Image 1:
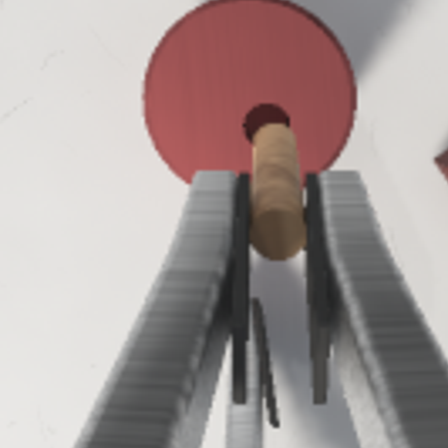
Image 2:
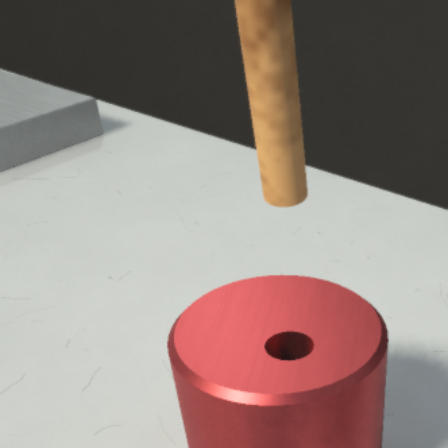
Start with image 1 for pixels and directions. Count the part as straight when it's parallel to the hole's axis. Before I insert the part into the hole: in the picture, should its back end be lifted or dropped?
Lifted

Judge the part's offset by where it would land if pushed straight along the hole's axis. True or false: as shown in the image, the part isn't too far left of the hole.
True

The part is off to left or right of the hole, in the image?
Right
